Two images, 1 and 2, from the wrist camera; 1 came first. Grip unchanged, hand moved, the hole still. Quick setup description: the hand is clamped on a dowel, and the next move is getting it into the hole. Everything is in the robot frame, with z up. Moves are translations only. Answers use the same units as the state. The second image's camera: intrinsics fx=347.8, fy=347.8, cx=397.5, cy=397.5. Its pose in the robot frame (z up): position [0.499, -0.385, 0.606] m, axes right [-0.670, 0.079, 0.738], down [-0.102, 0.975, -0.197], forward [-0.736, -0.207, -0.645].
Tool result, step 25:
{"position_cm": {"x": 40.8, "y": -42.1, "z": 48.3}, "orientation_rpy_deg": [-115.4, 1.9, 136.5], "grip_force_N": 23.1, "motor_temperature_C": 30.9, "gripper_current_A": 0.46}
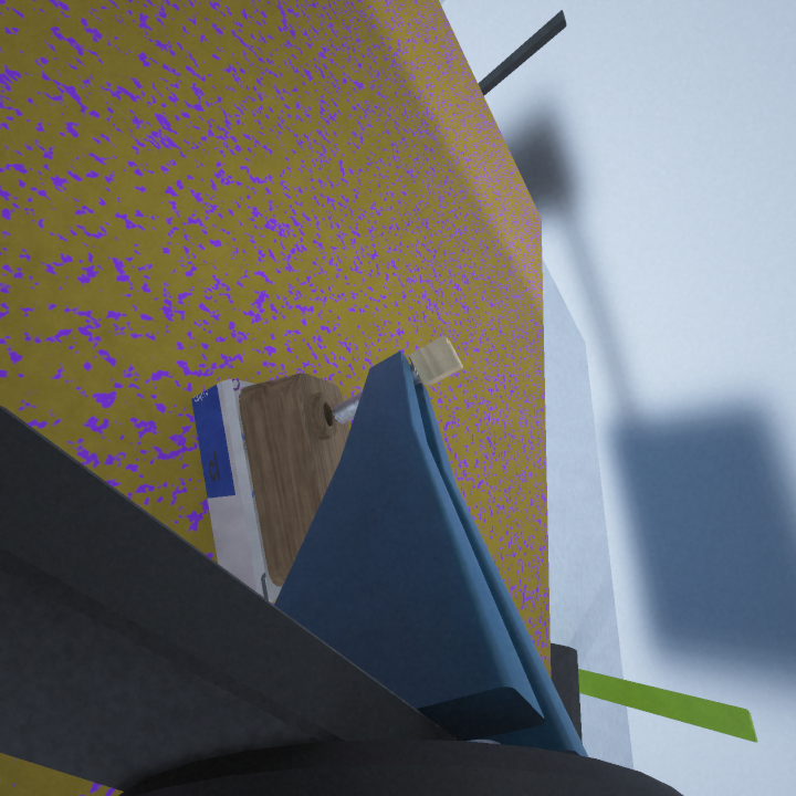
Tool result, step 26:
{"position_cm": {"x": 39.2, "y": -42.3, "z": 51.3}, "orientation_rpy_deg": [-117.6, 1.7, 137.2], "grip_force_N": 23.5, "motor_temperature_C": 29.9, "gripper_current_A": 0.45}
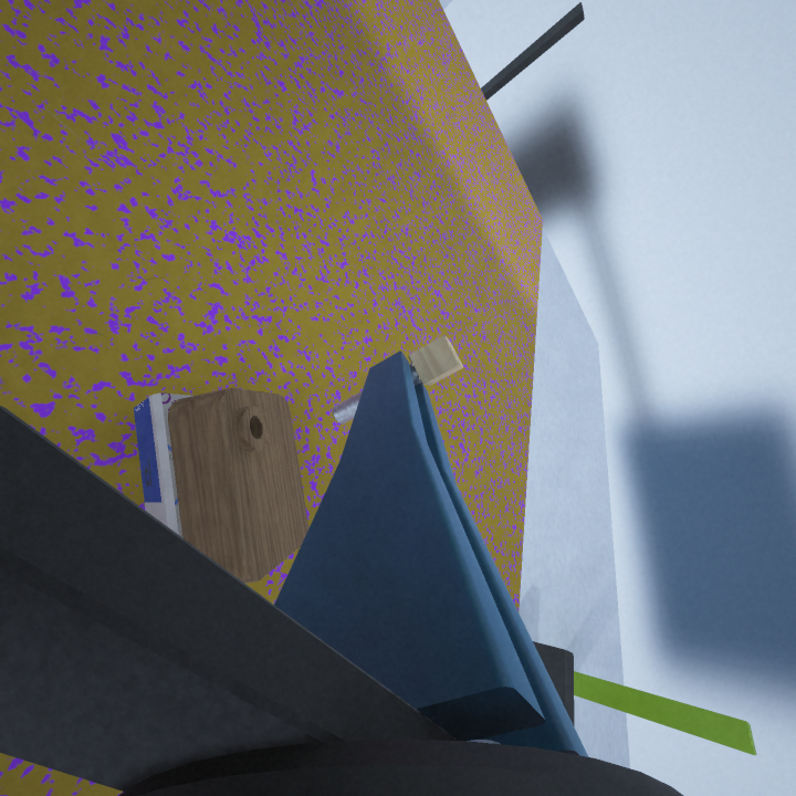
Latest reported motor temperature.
29.9 C
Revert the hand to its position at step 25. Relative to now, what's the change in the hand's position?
{"x": 1.6, "y": 0.2, "z": -3.0}
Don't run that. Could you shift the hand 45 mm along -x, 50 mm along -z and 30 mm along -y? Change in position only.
{"x": -4.5, "y": -3.0, "z": -5.0}
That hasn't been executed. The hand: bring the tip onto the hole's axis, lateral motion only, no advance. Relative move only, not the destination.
{"x": 0.1, "y": -0.2, "z": 0.1}
